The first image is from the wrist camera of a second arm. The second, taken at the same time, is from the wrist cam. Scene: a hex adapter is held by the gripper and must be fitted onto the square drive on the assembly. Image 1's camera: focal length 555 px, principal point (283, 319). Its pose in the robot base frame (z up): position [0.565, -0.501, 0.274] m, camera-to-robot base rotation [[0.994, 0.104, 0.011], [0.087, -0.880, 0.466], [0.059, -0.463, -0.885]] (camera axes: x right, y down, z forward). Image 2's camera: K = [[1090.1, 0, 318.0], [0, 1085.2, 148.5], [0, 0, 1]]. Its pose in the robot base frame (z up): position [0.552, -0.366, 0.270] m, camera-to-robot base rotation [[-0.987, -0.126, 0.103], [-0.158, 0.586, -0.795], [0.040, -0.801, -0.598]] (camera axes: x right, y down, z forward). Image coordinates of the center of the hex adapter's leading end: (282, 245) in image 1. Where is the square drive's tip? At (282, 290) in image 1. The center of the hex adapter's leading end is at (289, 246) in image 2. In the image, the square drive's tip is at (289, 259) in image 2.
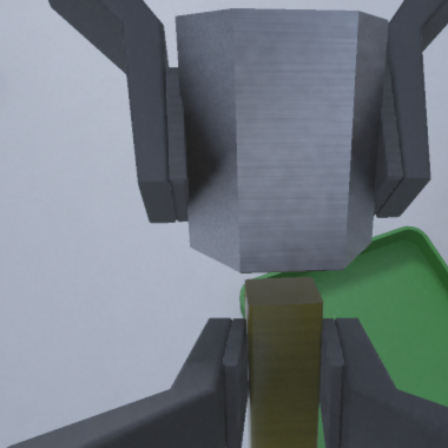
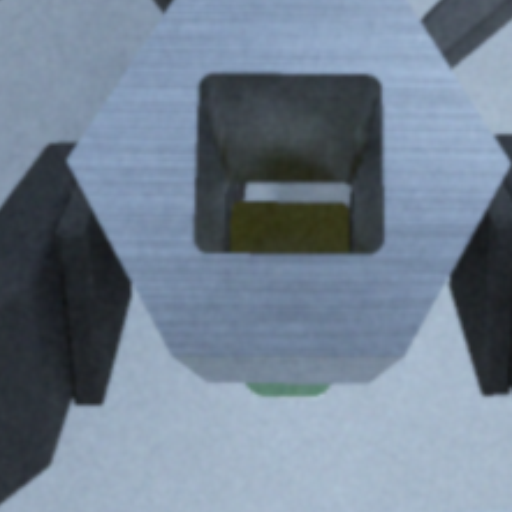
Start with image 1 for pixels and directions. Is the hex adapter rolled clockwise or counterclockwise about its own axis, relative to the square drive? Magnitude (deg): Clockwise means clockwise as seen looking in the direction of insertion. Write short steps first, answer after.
Across its leading end, its midline runs from (195, 248) to (366, 243)
Matched to the square drive, that would run from (195, 248) to (366, 243)
So it's rolled about 0°
Final answer: 0°
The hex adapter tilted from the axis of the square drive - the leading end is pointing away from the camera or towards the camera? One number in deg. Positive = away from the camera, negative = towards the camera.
0
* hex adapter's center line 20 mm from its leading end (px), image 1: (283, 121)
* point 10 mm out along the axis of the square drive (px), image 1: (282, 234)
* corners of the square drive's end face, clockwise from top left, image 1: (244, 279), (312, 276), (324, 303), (248, 305)
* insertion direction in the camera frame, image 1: [-0.01, 0.91, 0.41]
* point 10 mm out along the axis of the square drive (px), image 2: (289, 242)
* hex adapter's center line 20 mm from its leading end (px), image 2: (289, 204)
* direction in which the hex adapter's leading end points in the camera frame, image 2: [-0.03, 0.26, 0.96]
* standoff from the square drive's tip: 8.1 mm
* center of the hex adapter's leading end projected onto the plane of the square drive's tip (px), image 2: (289, 259)
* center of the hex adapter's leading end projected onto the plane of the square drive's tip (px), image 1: (282, 290)
